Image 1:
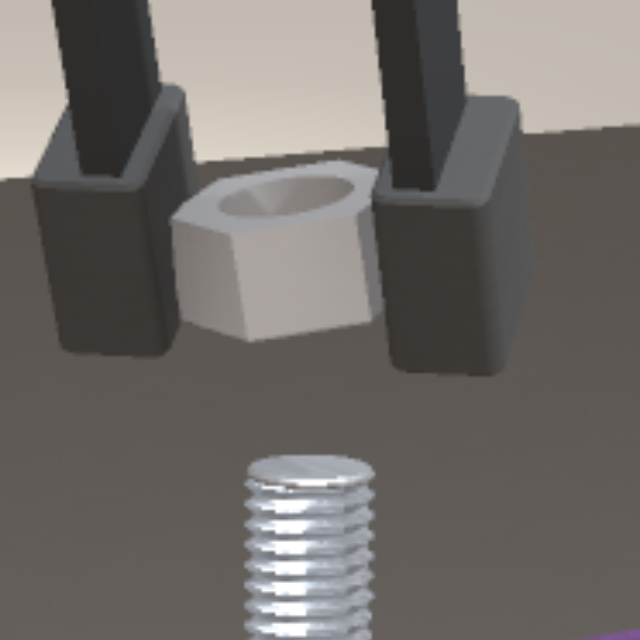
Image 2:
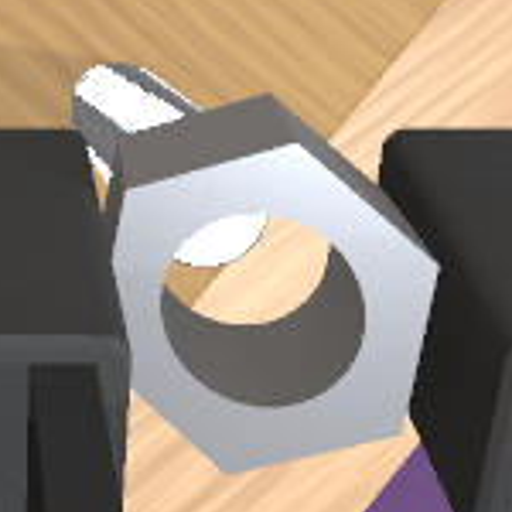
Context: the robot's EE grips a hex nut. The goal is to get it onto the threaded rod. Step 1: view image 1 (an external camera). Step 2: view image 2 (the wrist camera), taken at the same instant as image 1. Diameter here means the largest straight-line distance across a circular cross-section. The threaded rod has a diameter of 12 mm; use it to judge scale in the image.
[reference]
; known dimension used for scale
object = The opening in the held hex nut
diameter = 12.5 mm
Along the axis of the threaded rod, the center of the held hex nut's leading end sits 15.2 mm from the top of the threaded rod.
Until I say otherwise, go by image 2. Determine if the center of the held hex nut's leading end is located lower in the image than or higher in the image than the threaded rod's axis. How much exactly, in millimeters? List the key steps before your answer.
Leading end at (237, 239), threaded rod at (202, 197)
Gap along the axis ≈ 15.2 mm
Pushed straight on, it lands at (190, 189)
Its miss has a component of 8.0 px toward the top of the picture
Scale that way ≈ 12.3 px/mm
Offset = 8.0 / 12.3 = 0.7 mm
Answer: Higher, 0.7 mm
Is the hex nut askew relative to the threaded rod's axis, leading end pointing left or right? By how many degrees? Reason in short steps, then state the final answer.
Leading end at (237, 239)
10 mm back along its center line: (261, 309)
If it were straight, that would be at (279, 283)
The difference has a component of 18.6 px left
At about 16.04 px/mm, that's 18.6 / 16.04 = 1.2 mm
Its rear end leans asin(1.2 / 10) = 7° that way, so its leading end points right
Answer: Right, 7°
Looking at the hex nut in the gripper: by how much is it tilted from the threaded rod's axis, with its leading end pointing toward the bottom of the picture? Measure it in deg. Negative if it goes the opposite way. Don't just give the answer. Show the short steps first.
Leading end at (237, 239)
10 mm back along its center line: (261, 309)
If it were straight, that would be at (279, 283)
The difference has a component of 27.1 px toward the bottom of the picture
At about 16.57 px/mm, that's 27.1 / 16.57 = 1.6 mm
Its rear end leans asin(1.6 / 10) = 9° that way, so its leading end points toward the top of the picture
Answer: -9
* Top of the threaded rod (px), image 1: (309, 466)
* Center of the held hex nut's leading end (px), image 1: (302, 302)
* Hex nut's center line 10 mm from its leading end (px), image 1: (286, 198)
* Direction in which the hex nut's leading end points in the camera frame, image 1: [0.15, 0.94, 0.29]
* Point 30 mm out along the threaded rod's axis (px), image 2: (321, 321)
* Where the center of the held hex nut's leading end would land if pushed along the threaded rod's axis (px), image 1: (301, 464)
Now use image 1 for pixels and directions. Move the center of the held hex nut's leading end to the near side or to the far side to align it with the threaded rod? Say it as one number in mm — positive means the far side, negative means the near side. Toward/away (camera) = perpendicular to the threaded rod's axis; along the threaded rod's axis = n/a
-0.9
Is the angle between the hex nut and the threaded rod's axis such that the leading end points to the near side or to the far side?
Far side
